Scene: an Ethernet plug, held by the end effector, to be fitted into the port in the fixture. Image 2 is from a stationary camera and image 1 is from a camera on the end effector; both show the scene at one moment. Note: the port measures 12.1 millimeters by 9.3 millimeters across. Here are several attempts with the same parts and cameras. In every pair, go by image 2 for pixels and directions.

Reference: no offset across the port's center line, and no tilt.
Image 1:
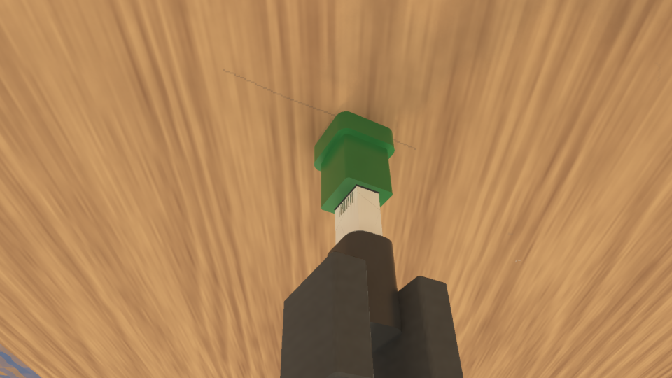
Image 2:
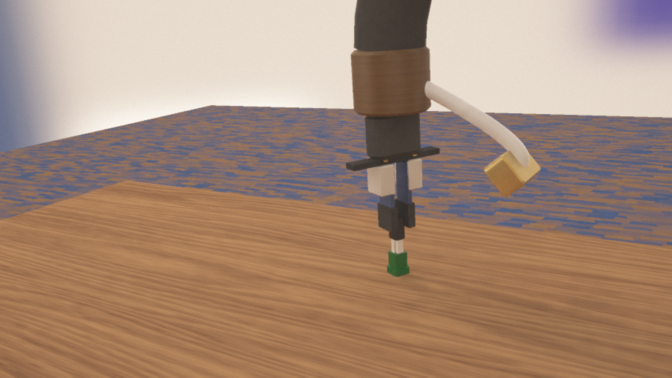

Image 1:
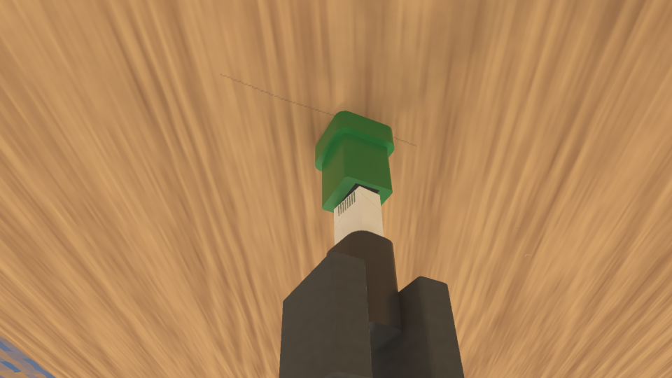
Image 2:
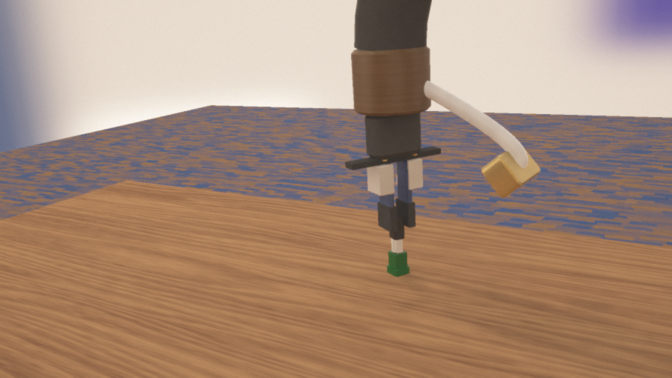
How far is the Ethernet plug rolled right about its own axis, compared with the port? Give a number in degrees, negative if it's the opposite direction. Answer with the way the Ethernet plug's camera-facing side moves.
-8.4

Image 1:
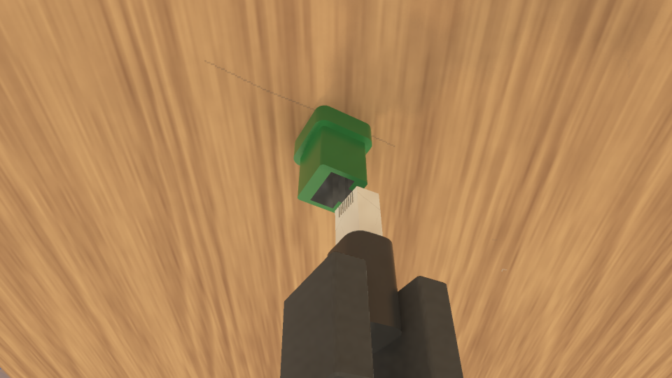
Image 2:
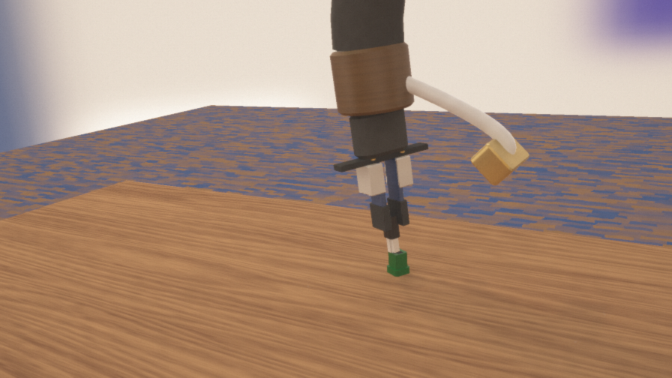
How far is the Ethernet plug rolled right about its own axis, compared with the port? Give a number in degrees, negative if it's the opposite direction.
0.0

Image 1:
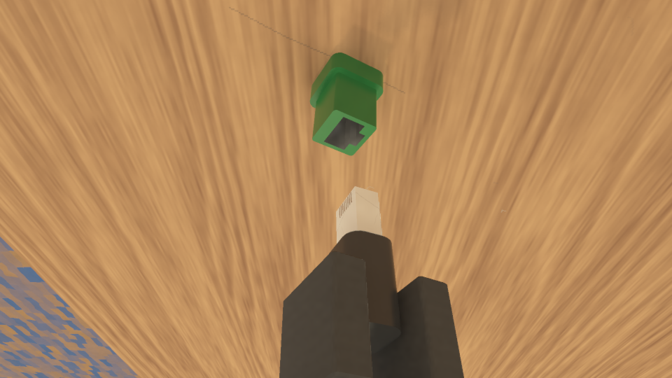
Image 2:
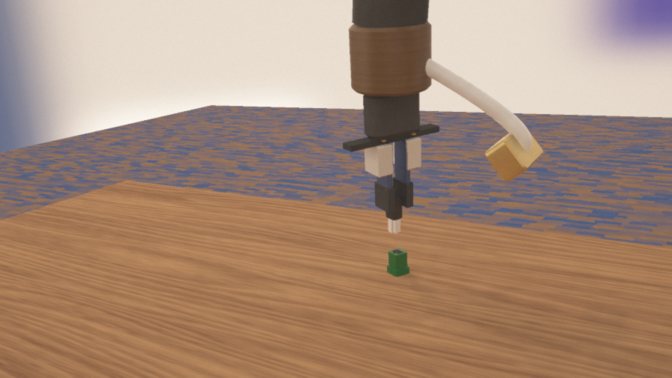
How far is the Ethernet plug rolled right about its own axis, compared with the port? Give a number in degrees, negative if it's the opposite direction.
4.3
